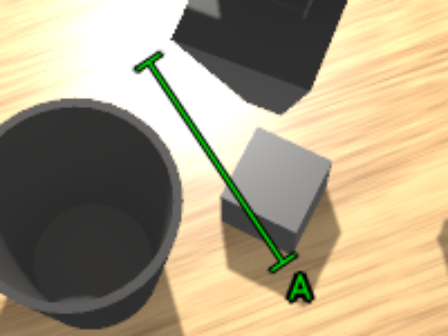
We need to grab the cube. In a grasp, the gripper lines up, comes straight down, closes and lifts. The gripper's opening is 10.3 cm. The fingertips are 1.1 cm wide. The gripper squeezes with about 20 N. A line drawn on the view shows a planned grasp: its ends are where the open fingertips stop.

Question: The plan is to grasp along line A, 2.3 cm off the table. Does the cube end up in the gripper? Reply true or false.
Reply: false
